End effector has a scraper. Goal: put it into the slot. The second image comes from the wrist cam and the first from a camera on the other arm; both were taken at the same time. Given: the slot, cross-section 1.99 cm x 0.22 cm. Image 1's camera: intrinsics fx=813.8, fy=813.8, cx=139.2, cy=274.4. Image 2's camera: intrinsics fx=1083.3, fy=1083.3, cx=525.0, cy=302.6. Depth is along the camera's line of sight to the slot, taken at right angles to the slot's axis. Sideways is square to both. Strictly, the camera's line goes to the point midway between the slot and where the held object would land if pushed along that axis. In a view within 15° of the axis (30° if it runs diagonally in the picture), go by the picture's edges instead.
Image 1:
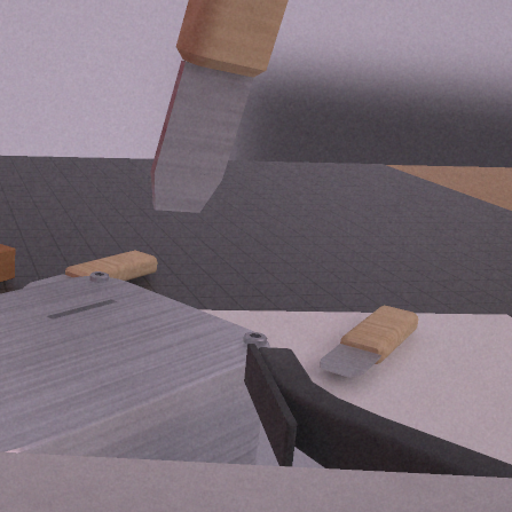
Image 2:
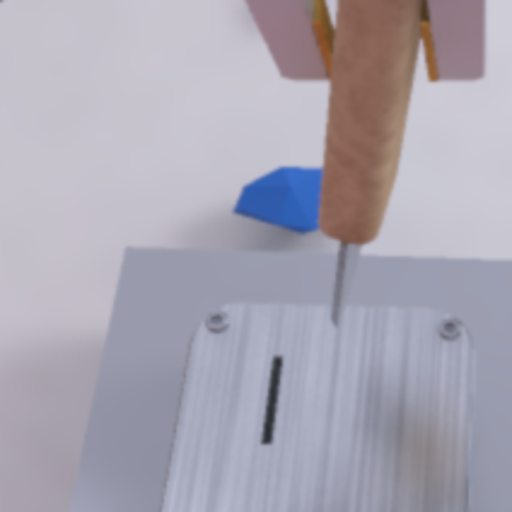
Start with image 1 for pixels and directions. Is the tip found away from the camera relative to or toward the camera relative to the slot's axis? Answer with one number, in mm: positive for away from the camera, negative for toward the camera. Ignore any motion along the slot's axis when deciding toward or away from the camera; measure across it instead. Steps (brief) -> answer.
Image 1: tip at [177, 210], slot at [83, 308]
Image 2: tip at [344, 301], slot at [272, 399]
Let g be the gap along the axis, d the offset away from image 1's camera, and s the offset to the right in image 1
s ≈ 19.6 mm
In image 1 it looks 22.1 mm out along the axis: 0.94 g + 0.35 d - 0.02 s = 22.1
In image 2 it looks 11.8 mm out along the axis: 0.41 g + 0.87 d + 0.26 s = 11.8
Solving: g = 25.5 mm, d = -4.3 mm
Answer: -4.3

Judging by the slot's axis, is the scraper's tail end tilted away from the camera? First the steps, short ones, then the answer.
If it were straight, the scraper would be seen about 77° from end-on
It's seen about 75° from end-on
Its tail end leans 77 - 75 = 2° toward the camera, so its tip points away from the camera
Answer: No

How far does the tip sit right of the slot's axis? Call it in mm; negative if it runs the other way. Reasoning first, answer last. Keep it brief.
Tip at [177, 210], slot at [83, 308]
Gap along the axis ≈ 25.6 mm
Pushed straight in, it lands at [168, 321]
Its miss has a component of 85.7 px right
Scale that way ≈ 4.38 px/mm
Offset = 85.7 / 4.38 = 19.6 mm
Answer: 19.6

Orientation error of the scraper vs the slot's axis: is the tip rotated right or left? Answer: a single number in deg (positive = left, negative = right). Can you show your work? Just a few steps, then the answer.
Tip at [177, 210]
30 mm back along its center line: [217, 73]
If it were straight, that would be at [188, 68]
The difference has a component of 28.7 px right
At about 4.89 px/mm, that's 28.7 / 4.89 = 5.9 mm
Its tail end leans asin(5.9 / 30) = 11° that way, so its tip points left
Answer: 11

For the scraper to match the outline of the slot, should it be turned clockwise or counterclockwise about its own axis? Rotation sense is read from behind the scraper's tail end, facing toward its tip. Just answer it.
Counterclockwise

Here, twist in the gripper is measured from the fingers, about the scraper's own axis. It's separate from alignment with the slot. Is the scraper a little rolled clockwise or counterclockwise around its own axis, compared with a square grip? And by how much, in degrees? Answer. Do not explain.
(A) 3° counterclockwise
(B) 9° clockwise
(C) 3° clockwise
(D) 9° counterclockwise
B

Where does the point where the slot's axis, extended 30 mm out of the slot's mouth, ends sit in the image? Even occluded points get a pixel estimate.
[89, 180]

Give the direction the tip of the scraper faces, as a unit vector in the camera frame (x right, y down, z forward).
[-0.26, 0.91, 0.34]

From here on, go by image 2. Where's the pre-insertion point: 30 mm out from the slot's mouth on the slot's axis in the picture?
[245, 338]

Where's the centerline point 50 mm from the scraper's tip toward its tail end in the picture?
[367, 128]

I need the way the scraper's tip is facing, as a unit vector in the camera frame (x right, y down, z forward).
[-0.21, 0.54, 0.82]

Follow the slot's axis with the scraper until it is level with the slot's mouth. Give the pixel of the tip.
[357, 355]

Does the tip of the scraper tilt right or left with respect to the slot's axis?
Left

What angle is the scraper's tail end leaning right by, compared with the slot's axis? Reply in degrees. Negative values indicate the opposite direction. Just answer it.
11
